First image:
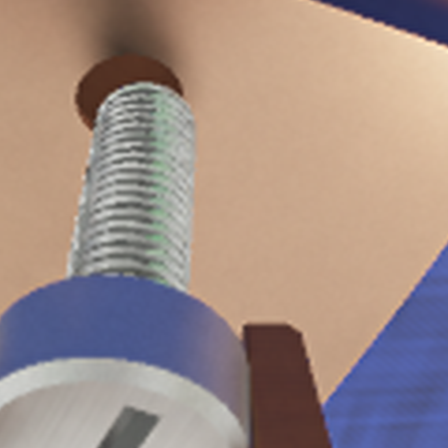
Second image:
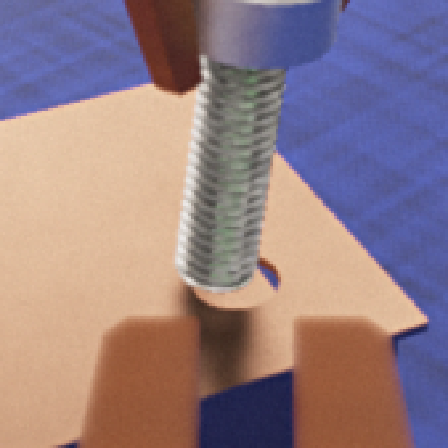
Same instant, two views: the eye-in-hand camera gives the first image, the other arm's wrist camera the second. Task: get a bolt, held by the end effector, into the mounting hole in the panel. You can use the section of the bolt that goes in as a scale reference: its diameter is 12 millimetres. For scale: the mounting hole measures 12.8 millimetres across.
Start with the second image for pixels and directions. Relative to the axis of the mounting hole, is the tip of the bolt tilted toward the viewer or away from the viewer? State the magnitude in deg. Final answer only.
1 deg toward

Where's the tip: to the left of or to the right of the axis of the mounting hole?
left

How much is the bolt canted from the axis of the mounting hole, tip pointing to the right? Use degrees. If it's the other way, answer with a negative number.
-7
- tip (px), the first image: (146, 123)
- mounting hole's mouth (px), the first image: (129, 100)
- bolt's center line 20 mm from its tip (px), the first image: (133, 229)
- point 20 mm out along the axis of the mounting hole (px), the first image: (133, 213)
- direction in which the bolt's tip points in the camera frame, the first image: [0.09, -0.53, 0.84]
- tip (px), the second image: (215, 269)
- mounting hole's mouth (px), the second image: (235, 279)
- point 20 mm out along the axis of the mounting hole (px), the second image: (235, 164)
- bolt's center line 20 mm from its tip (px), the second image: (231, 152)
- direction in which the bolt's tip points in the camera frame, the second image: [-0.12, 0.89, 0.45]
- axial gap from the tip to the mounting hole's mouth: 2 mm
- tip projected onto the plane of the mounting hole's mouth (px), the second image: (215, 279)
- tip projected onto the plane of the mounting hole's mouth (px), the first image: (145, 114)

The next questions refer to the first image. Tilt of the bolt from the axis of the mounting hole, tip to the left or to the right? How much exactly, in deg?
5 deg right

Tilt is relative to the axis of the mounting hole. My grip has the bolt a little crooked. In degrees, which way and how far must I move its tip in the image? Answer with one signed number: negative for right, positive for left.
5°
